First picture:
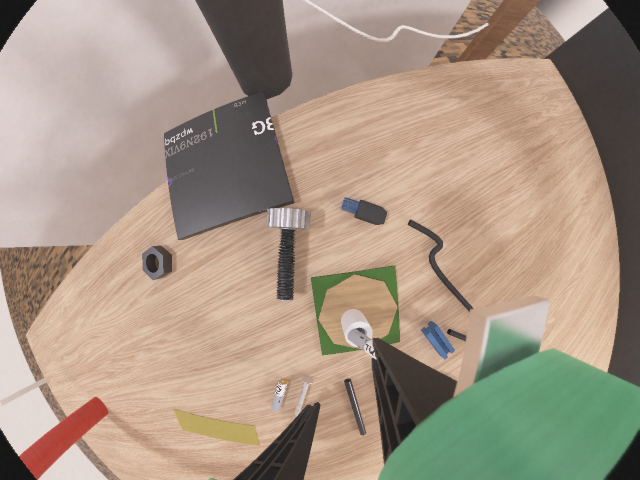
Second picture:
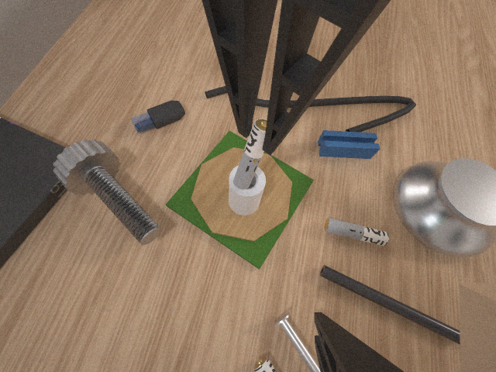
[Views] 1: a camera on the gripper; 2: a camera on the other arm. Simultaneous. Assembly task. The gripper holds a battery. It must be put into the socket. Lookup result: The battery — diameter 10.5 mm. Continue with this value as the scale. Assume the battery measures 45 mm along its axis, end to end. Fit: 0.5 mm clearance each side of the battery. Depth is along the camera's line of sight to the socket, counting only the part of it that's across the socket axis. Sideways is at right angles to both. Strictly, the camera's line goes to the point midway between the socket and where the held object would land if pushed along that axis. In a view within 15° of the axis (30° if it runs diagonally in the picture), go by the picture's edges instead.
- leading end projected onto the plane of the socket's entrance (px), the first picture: (352,334)
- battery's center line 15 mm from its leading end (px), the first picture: (362,341)
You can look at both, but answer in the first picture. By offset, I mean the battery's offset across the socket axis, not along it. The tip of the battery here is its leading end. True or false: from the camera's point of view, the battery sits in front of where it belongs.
True
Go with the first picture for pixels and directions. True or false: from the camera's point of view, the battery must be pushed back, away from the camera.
True
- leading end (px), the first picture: (352,335)
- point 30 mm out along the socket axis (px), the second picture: (251,153)
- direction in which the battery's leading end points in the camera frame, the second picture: [-0.28, 0.65, 0.71]
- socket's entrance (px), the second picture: (247,179)
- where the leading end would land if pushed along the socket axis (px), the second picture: (241,184)
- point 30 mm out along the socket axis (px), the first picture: (366,350)
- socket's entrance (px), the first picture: (359,334)
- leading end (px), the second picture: (241,183)
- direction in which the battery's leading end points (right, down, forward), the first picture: [-0.36, 0.02, 0.93]
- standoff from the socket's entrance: 1.8 mm
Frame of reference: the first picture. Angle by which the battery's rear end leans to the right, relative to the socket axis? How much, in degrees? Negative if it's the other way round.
20
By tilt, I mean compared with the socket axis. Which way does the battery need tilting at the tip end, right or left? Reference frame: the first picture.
Right
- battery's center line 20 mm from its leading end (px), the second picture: (250,159)
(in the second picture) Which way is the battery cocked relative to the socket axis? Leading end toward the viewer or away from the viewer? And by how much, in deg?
toward, 18°
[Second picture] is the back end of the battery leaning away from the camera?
yes
